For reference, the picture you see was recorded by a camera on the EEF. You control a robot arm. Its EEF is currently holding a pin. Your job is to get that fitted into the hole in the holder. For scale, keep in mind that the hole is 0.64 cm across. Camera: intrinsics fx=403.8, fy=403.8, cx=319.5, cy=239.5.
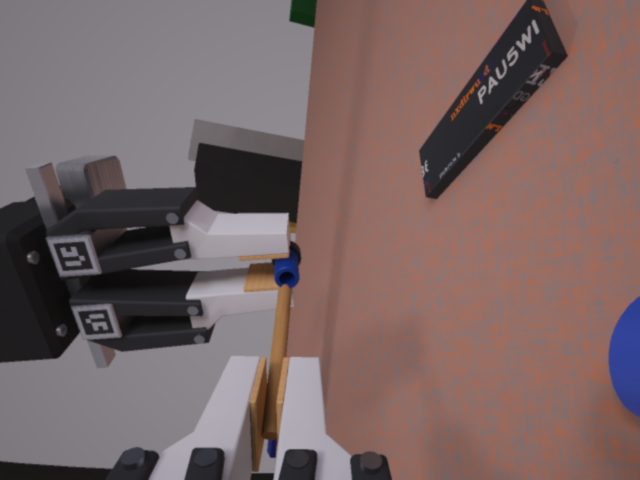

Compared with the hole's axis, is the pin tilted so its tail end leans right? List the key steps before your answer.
Tip at [285, 286]
50 mm back along its center line: [272, 410]
If it were straight, that would be at [287, 377]
The difference has a component of 15.5 px left
At about 3.48 px/mm, that's 15.5 / 3.48 = 4.5 mm
Its tail end leans asin(4.5 / 50) = 5° that way, so its tip points right
Final answer: No
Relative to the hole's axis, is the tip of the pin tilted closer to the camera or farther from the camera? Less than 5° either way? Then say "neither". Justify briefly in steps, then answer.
If it were straight, the pin would be seen about 30° from end-on
It's seen about 48° from end-on
Its tail end leans 48 - 30 = 18° farther from the camera, so its tip points closer to the camera
Final answer: Closer
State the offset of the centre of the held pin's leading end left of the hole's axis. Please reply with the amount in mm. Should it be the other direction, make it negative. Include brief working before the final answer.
Tip at [285, 286], hole at [286, 278]
Gap along the axis ≈ 5.5 mm
Pushed straight in, it lands at [285, 279]
Its miss has a component of 1.5 px left
Scale that way ≈ 2.48 px/mm
Offset = 1.5 / 2.48 = 0.6 mm
Final answer: 0.6
